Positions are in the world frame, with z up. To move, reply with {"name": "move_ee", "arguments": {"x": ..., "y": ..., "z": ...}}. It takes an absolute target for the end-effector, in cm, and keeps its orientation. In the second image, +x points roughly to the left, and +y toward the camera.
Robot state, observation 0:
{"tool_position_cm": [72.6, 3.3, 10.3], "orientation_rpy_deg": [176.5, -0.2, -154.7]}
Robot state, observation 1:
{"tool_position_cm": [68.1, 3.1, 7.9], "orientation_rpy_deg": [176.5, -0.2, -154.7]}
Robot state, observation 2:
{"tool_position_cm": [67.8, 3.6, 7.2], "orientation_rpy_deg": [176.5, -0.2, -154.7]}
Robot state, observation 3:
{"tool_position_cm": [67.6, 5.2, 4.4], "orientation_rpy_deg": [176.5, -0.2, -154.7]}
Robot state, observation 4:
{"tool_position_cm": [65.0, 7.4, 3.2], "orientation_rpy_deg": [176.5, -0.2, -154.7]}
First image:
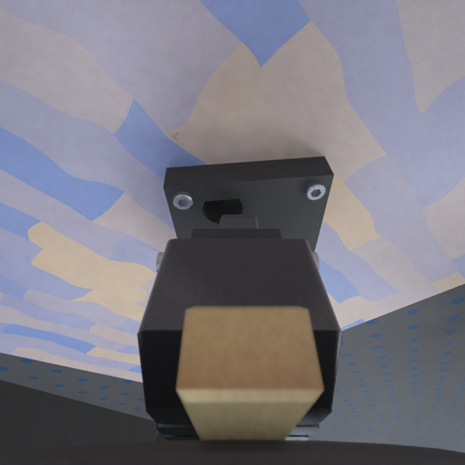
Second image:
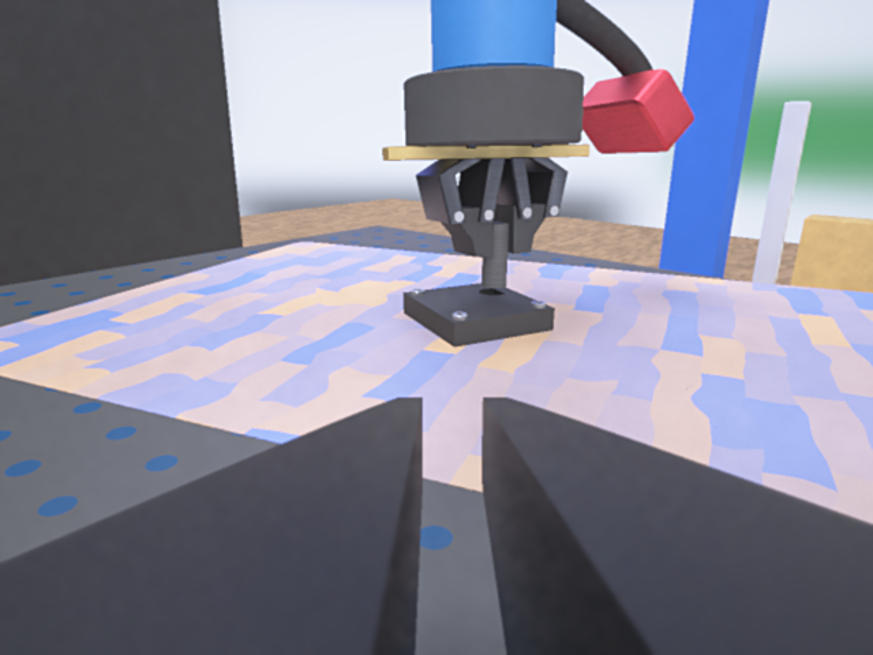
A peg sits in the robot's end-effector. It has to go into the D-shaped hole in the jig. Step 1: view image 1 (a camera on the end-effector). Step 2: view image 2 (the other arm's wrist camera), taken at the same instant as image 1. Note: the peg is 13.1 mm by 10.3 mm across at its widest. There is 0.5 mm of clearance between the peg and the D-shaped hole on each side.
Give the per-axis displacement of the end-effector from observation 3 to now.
[-2.6, 2.2, -1.2]
